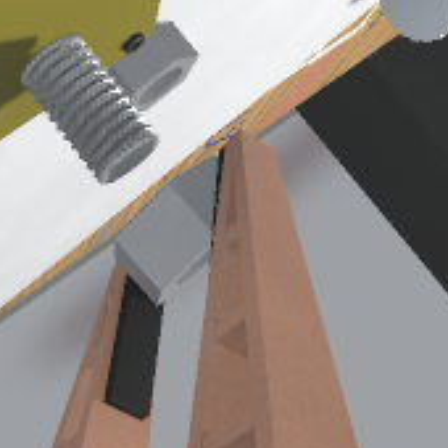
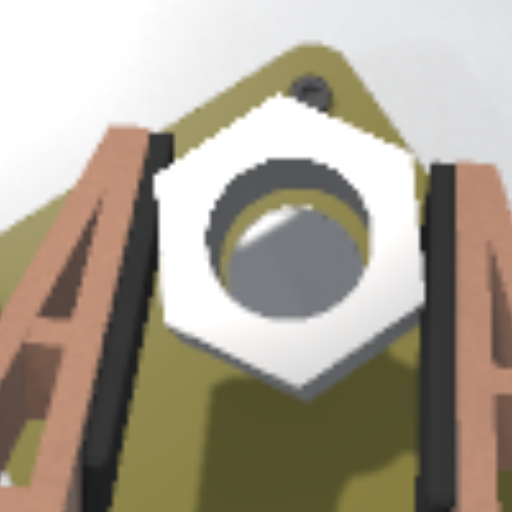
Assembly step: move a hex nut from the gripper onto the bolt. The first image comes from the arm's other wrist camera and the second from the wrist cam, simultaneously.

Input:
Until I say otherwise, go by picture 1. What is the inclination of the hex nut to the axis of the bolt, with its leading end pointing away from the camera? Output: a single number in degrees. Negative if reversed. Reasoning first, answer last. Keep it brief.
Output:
If it were straight, the hex nut would be seen about 82° from end-on
It's seen about 79° from end-on
Its rear end leans 82 - 79 = 3° towards the camera, so its leading end points away from the camera
Final answer: 3
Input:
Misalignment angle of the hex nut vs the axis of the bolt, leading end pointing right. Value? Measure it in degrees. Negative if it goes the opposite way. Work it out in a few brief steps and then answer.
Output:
Leading end at [162, 206]
10 mm back along its center line: [206, 255]
If it were straight, that would be at [203, 259]
The difference has a component of 4.9 px right
At about 6.79 px/mm, that's 4.9 / 6.79 = 0.7 mm
Its rear end leans asin(0.7 / 10) = 4° that way, so its leading end points left
Final answer: -4
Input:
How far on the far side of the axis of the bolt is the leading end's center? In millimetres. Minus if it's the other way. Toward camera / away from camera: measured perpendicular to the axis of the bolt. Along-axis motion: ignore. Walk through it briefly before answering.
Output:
Leading end at [162, 206], bolt at [131, 162]
Gap along the axis ≈ 8.3 mm
Pushed straight on, it lands at [128, 163]
Its miss has a component of 0.7 px towards the camera
Scale that way ≈ 1.32 px/mm
Offset = 0.7 / 1.32 = 0.5 mm
Final answer: -0.5
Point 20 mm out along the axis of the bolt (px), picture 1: [213, 266]
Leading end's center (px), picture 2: [297, 263]
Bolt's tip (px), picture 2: [296, 272]
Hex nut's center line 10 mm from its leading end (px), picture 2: [288, 237]
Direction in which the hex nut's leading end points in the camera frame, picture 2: [0.07, 0.26, 0.96]
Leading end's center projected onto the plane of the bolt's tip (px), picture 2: [295, 280]
